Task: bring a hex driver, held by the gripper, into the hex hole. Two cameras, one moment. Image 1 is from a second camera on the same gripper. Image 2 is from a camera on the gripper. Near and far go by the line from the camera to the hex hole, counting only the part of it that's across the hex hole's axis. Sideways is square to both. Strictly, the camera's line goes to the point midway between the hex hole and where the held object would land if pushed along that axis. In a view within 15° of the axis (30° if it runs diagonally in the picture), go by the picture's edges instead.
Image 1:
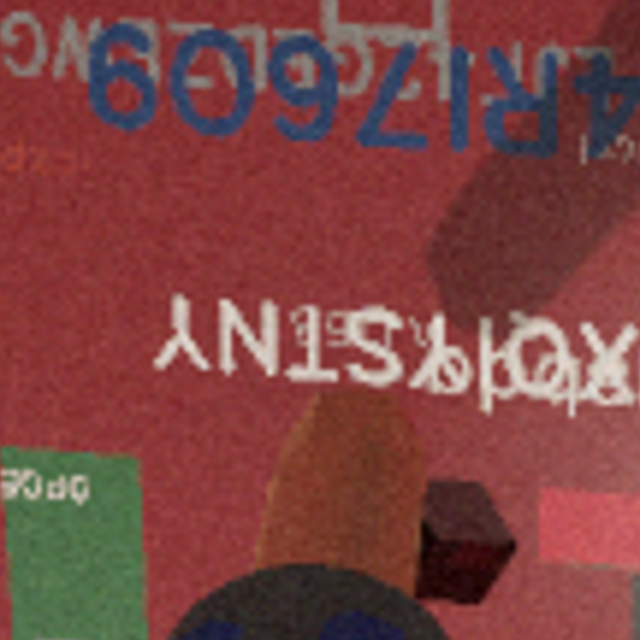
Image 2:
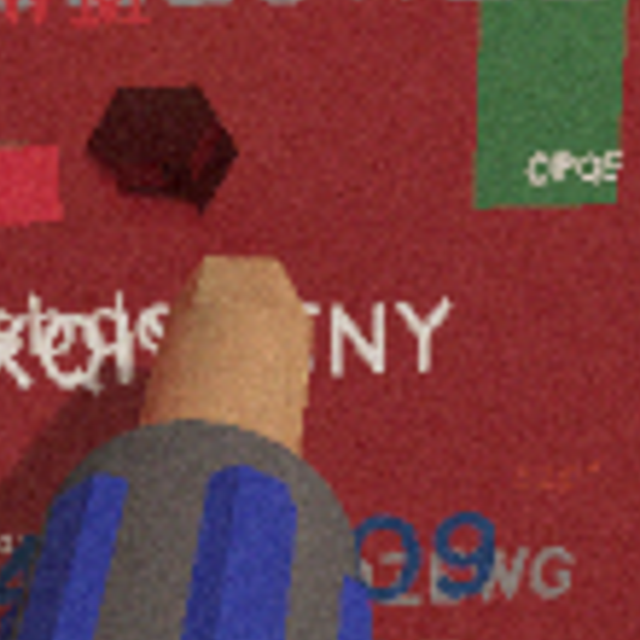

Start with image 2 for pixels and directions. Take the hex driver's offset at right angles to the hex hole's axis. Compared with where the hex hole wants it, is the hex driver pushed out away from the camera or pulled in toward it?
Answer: Pushed out
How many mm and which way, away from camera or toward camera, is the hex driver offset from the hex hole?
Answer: 10 mm away from the camera.
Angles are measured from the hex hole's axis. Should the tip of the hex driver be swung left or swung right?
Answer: It should be swung left.
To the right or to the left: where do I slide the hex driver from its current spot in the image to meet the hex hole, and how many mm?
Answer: To the left, 3 mm
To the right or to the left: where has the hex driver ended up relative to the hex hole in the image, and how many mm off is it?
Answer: To the right, 3 mm
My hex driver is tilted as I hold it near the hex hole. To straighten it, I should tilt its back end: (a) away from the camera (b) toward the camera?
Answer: a
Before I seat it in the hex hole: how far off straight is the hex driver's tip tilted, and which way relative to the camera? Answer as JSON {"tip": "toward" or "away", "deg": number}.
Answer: {"tip": "away", "deg": 3.2}
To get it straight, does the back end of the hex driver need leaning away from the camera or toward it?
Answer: Away from the camera
